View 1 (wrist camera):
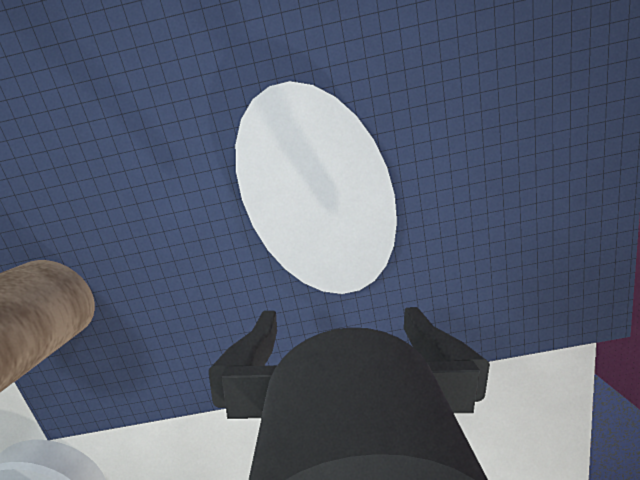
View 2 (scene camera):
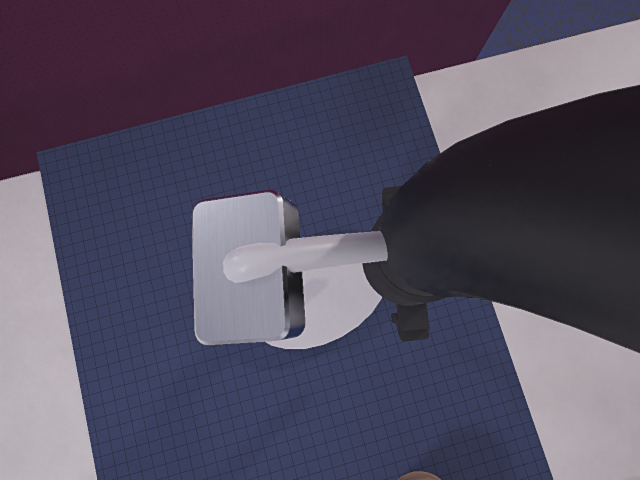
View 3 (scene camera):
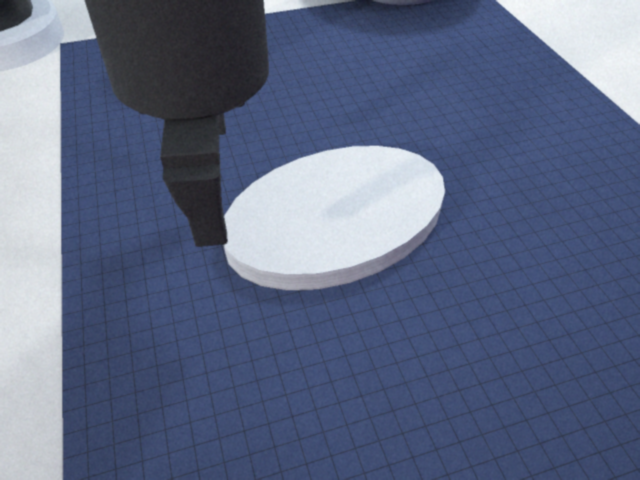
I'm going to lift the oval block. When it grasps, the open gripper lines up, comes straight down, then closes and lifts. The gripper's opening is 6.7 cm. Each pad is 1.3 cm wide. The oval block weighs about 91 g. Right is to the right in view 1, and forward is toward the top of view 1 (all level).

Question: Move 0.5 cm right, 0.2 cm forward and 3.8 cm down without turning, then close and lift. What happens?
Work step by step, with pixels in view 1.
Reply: Open fingertips: (291, 287) and (396, 285)
Their height above the table: 0.6 cm
Way in: clear.
The fingers overlap it by 0.7 cm from their tips.
They only catch its edge, so the first finger pushes it aside.
Answer: A finger catches its edge, and pushes it aside.
